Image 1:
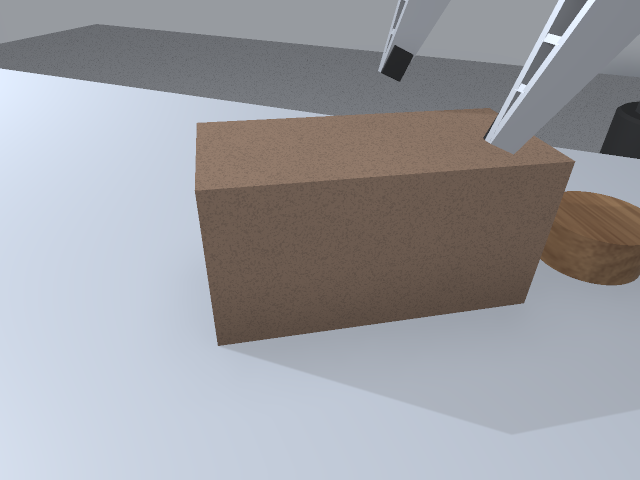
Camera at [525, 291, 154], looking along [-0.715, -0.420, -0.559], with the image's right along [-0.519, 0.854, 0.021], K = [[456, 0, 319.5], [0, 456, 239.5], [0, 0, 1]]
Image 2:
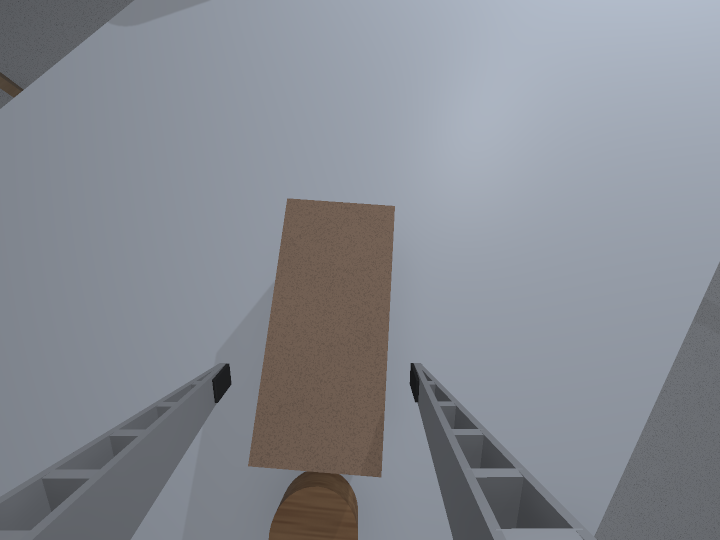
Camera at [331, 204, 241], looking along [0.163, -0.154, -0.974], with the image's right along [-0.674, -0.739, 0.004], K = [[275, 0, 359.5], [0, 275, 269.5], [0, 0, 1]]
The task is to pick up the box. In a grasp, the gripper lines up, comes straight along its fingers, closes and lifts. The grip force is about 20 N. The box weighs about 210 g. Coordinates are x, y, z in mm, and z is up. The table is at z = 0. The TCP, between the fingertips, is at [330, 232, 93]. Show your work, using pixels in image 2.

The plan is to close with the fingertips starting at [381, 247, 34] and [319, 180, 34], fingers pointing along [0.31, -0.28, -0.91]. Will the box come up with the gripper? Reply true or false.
Open fingertips: [270, 322] and [394, 322]
Their height above the table: 34 mm
Way in: clear.
The fingers overlap it by 51 mm from their tips.
Width at the pads: 70 mm
Once gripped, the pads press on it head-on.
Weight: about 210 g
Center of mass: [334, 324]
The pads can hold that.
Answer: true
